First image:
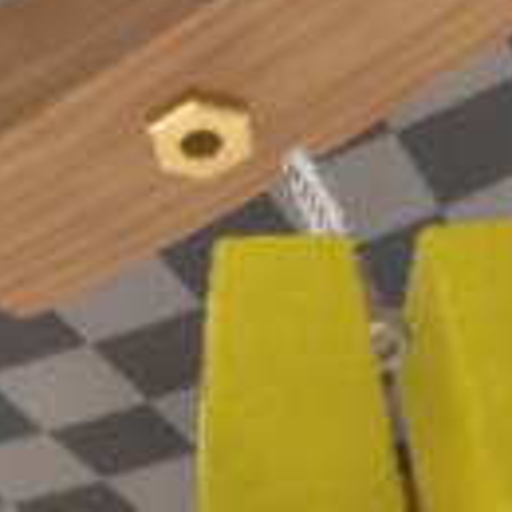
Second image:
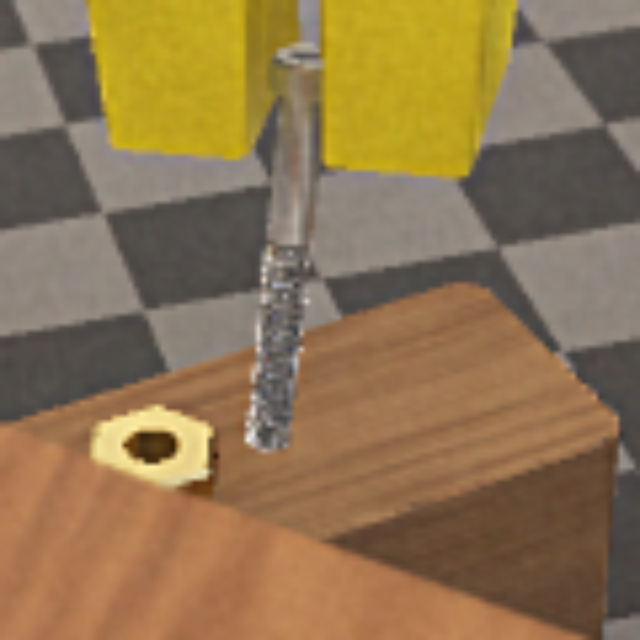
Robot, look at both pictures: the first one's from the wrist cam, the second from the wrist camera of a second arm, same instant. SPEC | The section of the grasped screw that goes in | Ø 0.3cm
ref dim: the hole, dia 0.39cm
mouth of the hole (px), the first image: [201, 144]
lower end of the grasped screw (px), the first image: [299, 161]
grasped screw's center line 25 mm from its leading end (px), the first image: [373, 334]
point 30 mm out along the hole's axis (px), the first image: [234, 429]
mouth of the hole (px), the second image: [151, 445]
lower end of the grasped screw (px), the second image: [268, 442]
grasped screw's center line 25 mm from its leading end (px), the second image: [305, 86]
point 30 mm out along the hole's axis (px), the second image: [133, 67]
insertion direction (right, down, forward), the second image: [0.10, 0.78, 0.62]
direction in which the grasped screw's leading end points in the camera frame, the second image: [-0.03, 0.90, 0.44]
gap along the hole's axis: 2.1 mm
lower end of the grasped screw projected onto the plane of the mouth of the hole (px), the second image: [268, 467]
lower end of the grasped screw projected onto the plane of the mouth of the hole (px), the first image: [296, 144]

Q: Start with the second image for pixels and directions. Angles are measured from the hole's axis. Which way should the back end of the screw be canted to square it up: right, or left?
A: It should be canted left.

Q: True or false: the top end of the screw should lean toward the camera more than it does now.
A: True

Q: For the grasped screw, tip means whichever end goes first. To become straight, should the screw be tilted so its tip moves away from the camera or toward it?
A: It should be tilted so its tip moves away from the camera.

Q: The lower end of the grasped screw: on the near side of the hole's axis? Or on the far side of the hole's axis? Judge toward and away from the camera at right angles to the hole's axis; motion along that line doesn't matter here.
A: near side

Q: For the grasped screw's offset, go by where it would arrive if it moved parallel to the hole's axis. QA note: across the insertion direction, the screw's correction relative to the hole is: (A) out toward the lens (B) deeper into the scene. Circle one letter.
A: B

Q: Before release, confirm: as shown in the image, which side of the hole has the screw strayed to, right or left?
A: Right

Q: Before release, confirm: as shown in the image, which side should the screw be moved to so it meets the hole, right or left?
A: Left

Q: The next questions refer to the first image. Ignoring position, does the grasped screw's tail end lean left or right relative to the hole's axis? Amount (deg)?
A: right, 5 deg

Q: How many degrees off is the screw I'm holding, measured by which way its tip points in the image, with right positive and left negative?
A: -5°
